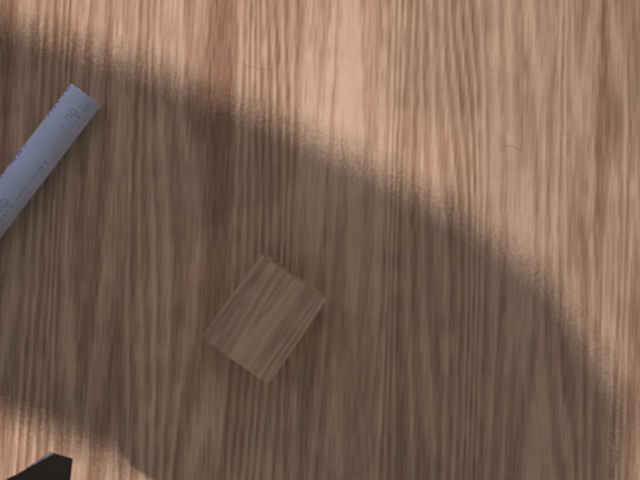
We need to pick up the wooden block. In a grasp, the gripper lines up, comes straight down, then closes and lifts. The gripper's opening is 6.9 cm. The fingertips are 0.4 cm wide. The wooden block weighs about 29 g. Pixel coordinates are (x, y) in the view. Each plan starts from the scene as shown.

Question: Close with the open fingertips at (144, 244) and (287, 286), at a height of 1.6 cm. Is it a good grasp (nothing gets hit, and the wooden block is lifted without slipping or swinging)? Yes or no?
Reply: No

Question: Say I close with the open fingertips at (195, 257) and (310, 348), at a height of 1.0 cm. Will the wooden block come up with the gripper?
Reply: Yes

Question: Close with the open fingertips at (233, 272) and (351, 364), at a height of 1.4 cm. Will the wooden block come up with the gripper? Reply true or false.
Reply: true

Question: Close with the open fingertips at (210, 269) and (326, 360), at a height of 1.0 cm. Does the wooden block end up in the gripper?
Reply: Yes

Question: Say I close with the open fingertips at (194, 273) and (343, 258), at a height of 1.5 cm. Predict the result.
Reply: It slips out as the fingers close.

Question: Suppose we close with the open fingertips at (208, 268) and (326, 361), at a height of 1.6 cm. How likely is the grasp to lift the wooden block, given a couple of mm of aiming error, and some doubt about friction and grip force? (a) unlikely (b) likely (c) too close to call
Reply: b

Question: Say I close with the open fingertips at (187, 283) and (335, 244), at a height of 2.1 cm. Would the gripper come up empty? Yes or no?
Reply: Yes

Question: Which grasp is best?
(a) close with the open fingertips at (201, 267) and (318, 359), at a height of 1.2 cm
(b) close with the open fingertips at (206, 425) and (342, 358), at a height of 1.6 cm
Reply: (a)

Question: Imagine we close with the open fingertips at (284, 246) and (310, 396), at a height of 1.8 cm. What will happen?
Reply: It slips out as the fingers close.

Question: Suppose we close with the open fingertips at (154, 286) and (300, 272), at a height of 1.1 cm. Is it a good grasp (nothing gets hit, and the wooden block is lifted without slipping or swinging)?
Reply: No
